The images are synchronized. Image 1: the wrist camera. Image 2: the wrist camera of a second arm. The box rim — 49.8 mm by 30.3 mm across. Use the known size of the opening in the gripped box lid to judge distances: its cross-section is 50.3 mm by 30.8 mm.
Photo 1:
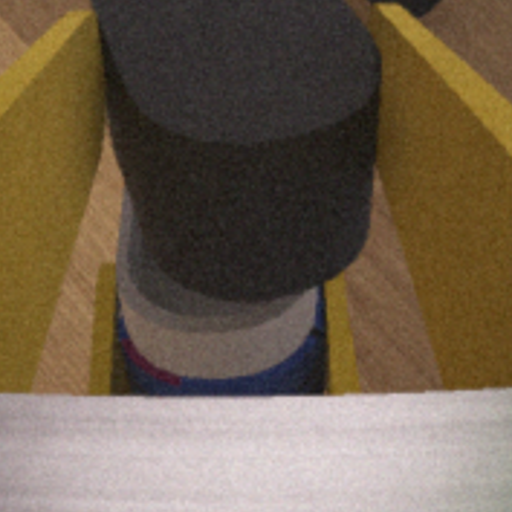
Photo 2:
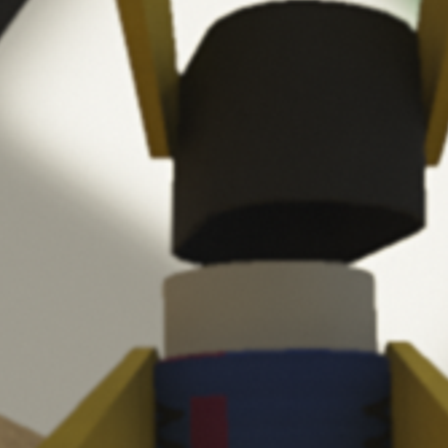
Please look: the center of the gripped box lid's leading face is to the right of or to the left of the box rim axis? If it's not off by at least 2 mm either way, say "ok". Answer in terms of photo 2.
Right
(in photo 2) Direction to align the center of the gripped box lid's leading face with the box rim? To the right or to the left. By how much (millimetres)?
Left, 3.4 mm
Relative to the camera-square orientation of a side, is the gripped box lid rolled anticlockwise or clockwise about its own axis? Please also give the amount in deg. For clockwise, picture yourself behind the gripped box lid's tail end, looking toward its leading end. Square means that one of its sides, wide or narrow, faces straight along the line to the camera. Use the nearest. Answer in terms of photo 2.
Anticlockwise, 19 degrees
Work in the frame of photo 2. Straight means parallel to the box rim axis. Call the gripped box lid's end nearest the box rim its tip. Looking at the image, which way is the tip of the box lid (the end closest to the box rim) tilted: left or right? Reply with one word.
left
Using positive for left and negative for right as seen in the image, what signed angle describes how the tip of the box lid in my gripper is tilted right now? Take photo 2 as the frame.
2°
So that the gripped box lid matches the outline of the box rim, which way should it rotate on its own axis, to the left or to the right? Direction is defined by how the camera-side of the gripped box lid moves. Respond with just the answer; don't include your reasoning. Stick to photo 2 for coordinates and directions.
Left
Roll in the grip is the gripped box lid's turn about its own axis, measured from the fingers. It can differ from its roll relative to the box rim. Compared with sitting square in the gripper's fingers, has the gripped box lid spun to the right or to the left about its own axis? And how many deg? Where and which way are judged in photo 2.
Right, 18 degrees
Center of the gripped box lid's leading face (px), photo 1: [233, 171]
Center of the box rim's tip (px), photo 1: [215, 208]
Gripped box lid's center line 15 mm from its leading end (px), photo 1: [230, 94]
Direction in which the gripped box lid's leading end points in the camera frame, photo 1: [0.10, 0.78, 0.61]
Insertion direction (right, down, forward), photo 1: [0.14, 0.78, 0.61]
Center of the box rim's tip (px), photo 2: [269, 293]
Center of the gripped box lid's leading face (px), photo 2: [290, 242]
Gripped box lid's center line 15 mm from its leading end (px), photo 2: [289, 149]
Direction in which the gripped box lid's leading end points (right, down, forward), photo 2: [-0.02, 1.00, -0.05]
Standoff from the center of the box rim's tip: 7.8 mm
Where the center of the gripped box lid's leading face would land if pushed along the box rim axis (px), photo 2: [292, 292]
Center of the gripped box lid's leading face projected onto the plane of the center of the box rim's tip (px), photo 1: [237, 208]
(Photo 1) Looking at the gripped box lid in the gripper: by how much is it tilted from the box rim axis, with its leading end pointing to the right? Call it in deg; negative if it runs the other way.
-2
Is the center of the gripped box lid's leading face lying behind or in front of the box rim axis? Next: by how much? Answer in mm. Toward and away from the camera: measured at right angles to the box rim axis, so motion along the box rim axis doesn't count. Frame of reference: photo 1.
In front, 0.4 mm
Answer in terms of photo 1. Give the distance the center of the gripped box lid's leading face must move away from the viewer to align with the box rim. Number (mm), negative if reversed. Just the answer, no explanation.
0.4
